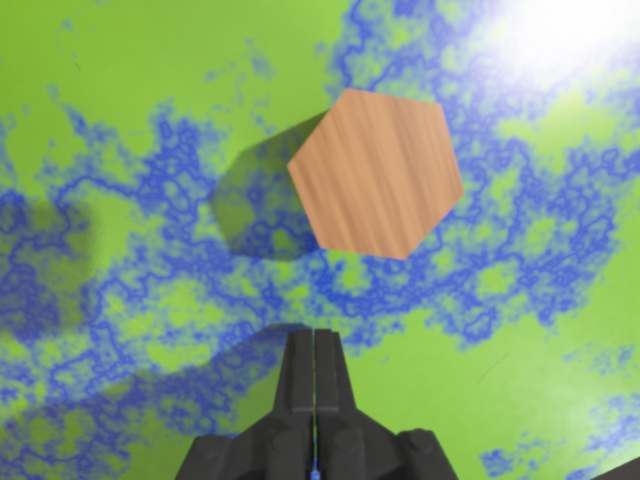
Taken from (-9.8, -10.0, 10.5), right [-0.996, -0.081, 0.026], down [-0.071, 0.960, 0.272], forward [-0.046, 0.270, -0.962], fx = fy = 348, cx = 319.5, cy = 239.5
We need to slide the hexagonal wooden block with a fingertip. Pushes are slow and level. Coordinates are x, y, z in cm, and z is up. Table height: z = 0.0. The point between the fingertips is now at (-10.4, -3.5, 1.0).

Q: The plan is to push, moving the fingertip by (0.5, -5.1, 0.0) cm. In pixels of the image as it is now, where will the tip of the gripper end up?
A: (309, 191)

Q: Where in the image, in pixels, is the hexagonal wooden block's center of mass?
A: (364, 172)

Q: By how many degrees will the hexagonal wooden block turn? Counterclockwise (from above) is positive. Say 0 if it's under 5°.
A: -35
